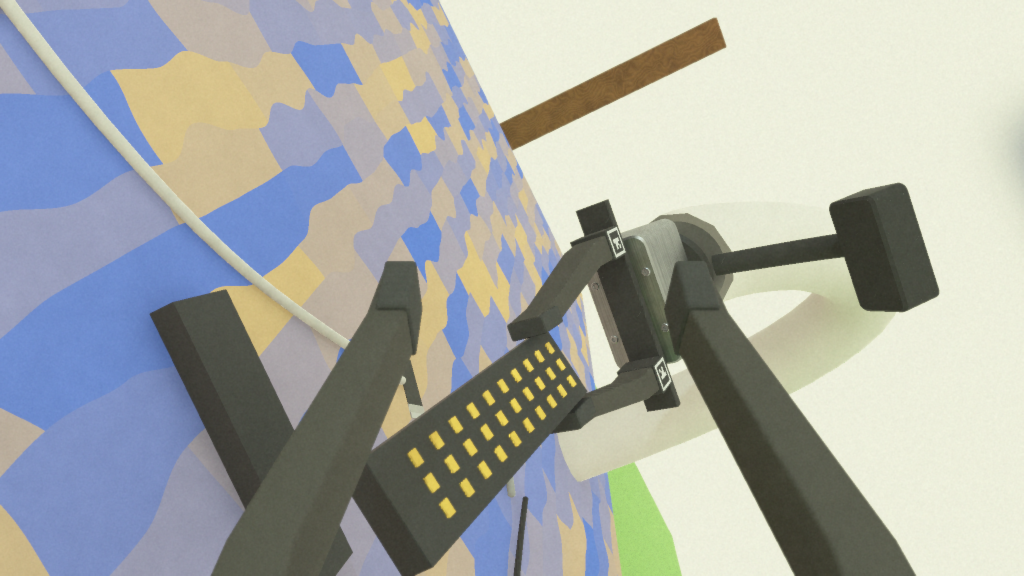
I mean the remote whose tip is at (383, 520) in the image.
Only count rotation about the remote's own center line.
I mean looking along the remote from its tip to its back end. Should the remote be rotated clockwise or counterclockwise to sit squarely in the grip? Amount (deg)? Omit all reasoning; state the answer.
15° clockwise
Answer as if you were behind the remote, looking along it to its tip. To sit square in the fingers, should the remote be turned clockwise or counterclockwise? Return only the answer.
counterclockwise
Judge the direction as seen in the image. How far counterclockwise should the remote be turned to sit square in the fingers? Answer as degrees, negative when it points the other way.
-15
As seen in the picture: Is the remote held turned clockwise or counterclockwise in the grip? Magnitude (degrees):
15° counterclockwise
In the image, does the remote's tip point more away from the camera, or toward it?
toward
